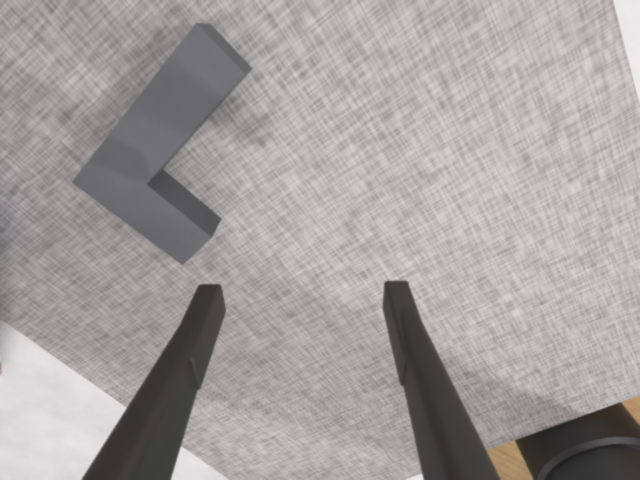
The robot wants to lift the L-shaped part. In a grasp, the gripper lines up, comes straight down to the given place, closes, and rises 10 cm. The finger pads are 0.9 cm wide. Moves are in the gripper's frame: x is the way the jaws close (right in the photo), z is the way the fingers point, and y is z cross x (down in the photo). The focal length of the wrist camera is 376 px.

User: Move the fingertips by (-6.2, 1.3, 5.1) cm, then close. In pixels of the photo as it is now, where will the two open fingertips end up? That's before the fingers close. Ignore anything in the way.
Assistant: (118, 254) and (229, 252)

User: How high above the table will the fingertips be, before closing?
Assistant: 3.2 cm

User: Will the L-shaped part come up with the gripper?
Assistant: No.
